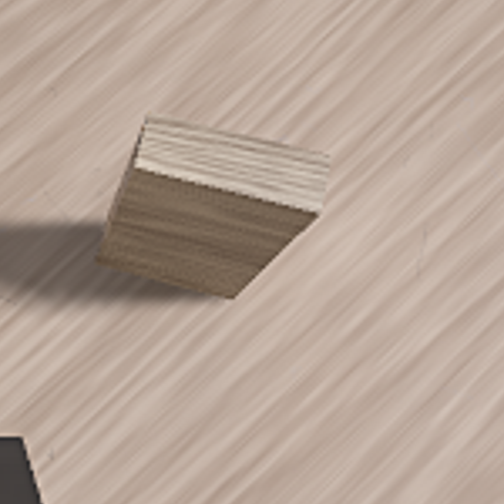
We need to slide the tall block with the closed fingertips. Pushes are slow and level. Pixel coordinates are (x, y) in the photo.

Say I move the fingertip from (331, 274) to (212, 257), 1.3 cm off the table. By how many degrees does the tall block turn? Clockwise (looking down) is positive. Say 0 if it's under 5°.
0
